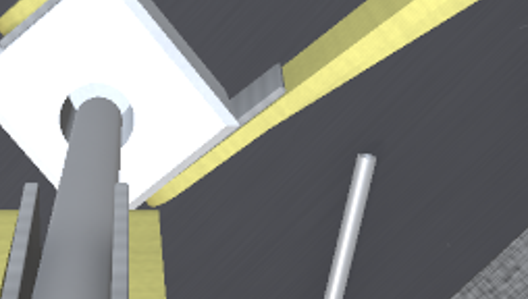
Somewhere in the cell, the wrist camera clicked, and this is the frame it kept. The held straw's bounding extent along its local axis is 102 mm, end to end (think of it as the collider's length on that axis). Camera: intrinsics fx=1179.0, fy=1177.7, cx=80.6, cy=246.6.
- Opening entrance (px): x=96, y=120
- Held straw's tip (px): x=98, y=120
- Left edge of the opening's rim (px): x=59, y=119
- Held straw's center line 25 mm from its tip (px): x=93, y=156
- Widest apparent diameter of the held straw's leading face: 47 px
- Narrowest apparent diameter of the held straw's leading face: 46 px
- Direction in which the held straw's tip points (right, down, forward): [0.04, -0.31, 0.95]
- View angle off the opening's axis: 11°
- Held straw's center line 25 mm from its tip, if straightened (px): x=93, y=156
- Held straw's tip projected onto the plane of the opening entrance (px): x=99, y=111
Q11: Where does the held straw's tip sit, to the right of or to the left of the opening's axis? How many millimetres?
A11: 0.5 mm right
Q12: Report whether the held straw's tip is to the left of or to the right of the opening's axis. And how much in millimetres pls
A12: 0.5 mm right
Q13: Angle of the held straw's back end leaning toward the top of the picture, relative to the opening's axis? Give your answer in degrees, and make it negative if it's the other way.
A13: 0
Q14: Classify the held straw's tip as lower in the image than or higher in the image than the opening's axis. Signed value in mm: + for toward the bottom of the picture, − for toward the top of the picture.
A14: -1.4
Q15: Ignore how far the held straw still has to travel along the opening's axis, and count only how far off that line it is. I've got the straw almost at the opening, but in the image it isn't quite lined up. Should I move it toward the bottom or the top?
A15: bottom
